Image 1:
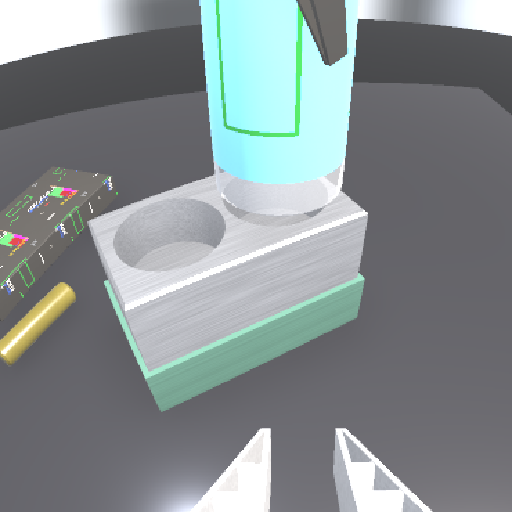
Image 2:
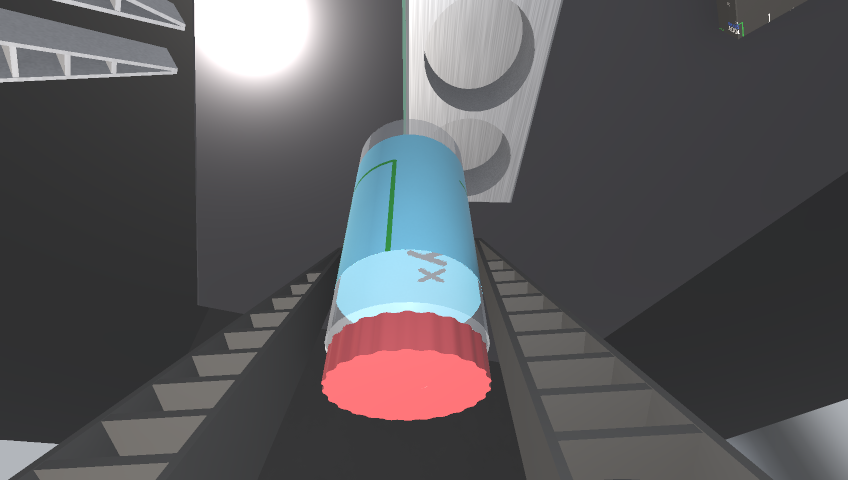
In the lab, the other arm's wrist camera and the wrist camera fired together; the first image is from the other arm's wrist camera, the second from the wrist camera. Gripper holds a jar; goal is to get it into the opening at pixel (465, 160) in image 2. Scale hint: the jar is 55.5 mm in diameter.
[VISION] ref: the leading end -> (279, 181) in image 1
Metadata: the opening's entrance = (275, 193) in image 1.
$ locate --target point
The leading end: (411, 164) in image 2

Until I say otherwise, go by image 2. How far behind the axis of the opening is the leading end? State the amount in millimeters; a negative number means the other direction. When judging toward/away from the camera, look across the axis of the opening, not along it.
-22.7

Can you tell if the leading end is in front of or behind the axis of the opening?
in front

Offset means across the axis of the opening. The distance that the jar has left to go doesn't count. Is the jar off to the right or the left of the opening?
It's off to the left.

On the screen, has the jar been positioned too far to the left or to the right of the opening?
It has been positioned too far to the left.
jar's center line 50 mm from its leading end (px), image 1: (279, 76)
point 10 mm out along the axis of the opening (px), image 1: (275, 178)
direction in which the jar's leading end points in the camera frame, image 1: [-0.01, 0.63, 0.78]
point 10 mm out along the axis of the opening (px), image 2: (467, 169)
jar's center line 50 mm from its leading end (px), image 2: (410, 225)
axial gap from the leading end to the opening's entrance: 33.9 mm
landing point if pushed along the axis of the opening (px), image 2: (412, 134)
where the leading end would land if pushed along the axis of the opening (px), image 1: (279, 239)
